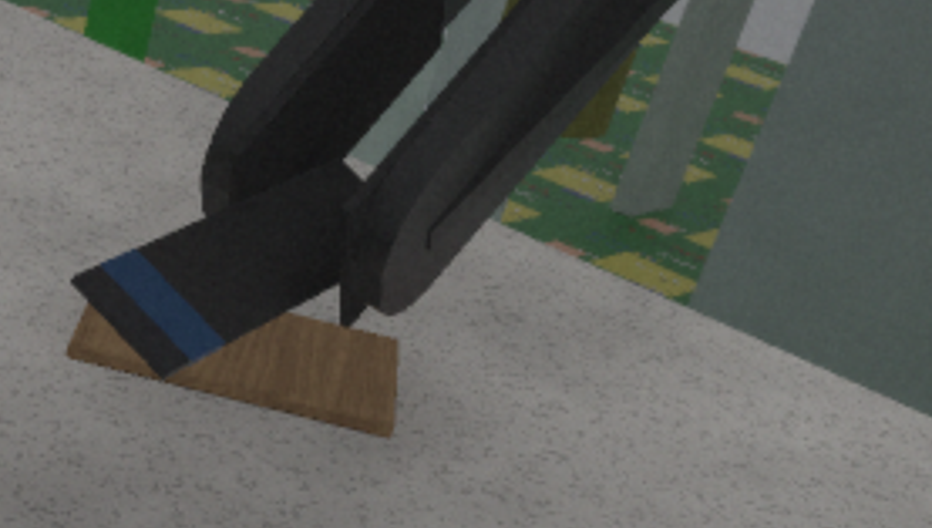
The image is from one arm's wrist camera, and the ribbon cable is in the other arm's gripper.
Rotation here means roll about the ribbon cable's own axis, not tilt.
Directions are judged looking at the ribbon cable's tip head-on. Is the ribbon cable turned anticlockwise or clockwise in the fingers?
clockwise
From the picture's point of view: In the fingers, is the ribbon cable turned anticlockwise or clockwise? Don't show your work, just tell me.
clockwise
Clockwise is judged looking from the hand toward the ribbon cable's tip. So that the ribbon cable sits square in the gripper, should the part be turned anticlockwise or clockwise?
clockwise
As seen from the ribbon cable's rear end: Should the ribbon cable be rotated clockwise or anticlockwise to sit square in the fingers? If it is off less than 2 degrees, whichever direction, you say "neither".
clockwise
